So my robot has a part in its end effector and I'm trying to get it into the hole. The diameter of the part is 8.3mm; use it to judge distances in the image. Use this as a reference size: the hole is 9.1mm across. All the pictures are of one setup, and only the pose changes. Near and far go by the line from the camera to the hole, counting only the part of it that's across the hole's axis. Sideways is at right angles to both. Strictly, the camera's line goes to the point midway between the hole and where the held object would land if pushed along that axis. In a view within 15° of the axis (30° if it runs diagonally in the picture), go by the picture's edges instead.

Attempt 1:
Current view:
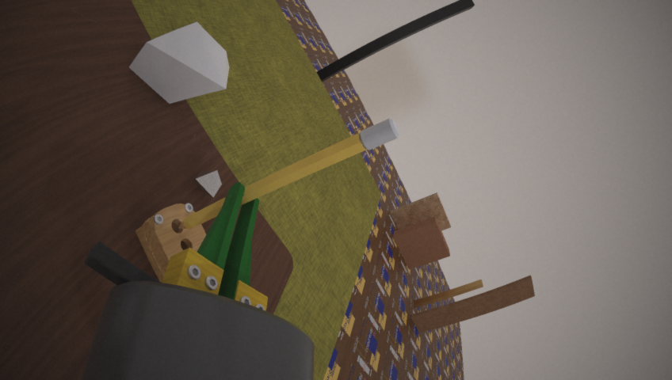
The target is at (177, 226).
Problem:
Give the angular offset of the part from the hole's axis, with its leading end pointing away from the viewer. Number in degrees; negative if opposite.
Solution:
2

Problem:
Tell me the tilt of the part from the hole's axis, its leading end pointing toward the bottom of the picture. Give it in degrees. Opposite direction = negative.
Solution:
-2

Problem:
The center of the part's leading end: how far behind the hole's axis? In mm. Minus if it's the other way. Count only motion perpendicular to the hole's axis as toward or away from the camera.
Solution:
0
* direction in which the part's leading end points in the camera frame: [-0.85, 0.34, 0.41]

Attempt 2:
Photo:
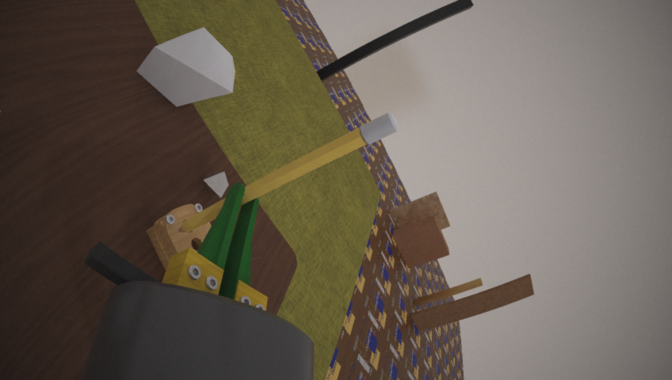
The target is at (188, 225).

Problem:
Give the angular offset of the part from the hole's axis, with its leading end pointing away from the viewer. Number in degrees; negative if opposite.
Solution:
0

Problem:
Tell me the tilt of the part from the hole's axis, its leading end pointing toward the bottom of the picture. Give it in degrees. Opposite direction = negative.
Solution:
0

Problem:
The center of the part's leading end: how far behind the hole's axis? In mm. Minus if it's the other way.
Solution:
-11
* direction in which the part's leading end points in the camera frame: [-0.85, 0.37, 0.37]

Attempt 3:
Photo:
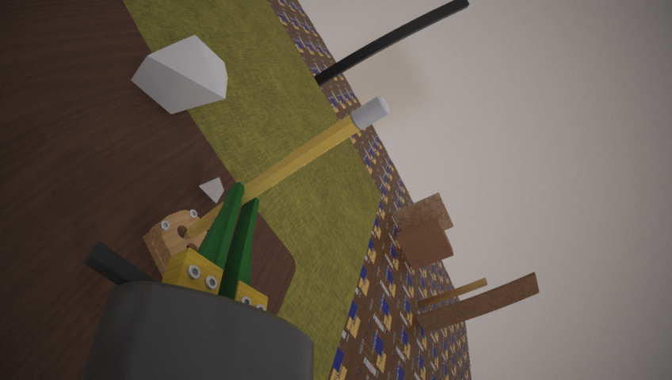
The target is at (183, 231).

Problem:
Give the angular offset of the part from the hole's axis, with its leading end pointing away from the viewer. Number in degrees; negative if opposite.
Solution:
1

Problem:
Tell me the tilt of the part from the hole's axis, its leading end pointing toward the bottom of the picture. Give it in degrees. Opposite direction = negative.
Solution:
4

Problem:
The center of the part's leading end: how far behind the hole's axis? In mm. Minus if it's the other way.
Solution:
-8
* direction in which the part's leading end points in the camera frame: [-0.80, 0.45, 0.39]

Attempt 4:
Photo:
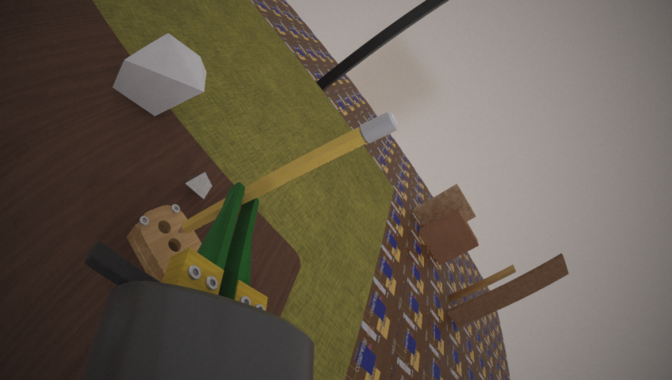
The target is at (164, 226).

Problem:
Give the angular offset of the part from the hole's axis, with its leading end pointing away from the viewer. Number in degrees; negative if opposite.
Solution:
0

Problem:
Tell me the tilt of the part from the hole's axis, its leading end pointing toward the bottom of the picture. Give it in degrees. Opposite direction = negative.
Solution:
-9

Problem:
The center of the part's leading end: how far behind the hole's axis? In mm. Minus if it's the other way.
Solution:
0
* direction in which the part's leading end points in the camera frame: [-0.85, 0.38, 0.36]
